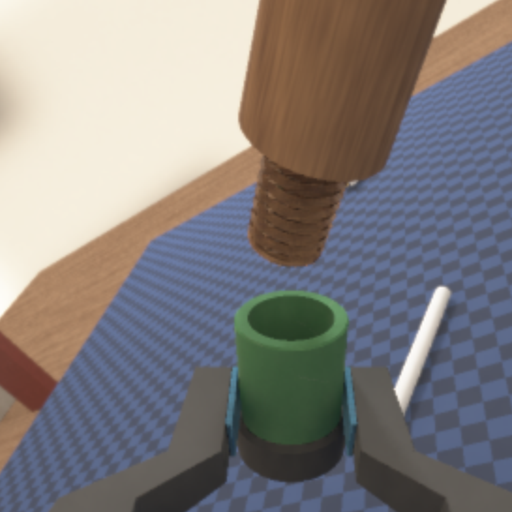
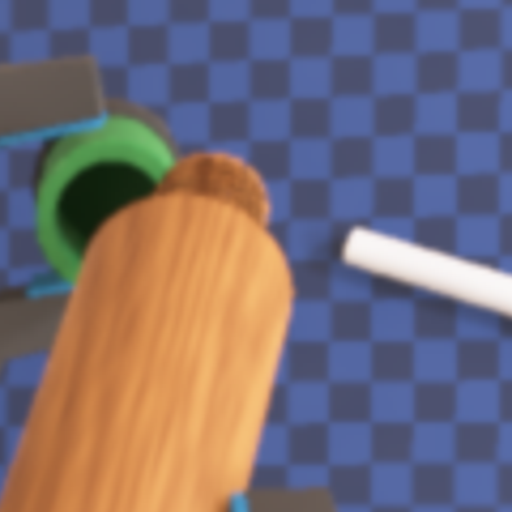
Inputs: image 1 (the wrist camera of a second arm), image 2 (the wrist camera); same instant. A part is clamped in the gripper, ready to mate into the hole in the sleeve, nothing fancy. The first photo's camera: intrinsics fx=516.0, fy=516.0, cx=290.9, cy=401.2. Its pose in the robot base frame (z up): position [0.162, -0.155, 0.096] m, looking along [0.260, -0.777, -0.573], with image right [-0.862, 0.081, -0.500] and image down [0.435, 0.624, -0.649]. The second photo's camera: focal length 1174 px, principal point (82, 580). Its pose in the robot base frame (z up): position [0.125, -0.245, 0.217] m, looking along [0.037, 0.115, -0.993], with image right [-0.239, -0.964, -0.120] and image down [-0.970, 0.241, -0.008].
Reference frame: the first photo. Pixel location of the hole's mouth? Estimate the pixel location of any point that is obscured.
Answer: (291, 316)
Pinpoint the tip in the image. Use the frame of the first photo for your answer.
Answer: (285, 242)
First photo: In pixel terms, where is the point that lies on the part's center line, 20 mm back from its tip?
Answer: (311, 148)
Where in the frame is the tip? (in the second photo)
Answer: (211, 206)
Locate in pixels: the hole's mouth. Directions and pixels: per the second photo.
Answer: (111, 220)
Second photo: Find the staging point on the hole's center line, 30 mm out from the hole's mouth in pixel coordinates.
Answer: (115, 274)
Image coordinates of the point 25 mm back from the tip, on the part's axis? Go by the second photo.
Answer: (181, 304)
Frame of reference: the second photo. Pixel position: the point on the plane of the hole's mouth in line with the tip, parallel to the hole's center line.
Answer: (205, 193)
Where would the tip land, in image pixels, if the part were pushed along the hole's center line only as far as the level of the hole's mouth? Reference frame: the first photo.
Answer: (285, 283)
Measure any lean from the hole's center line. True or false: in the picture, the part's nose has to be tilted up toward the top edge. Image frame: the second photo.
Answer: False
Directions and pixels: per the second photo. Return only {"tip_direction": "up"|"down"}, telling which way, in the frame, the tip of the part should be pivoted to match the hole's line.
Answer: {"tip_direction": "down"}
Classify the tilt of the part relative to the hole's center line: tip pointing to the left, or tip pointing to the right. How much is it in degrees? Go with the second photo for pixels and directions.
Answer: 12° right
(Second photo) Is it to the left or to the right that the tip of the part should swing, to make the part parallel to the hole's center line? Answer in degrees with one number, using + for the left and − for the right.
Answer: 12
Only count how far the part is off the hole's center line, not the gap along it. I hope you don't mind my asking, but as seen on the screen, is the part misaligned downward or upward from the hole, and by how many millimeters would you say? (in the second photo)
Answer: Upward, 3.8 mm
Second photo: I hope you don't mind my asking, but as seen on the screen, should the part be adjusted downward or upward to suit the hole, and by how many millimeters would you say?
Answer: Downward, 3.8 mm
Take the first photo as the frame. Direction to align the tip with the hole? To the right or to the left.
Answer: right
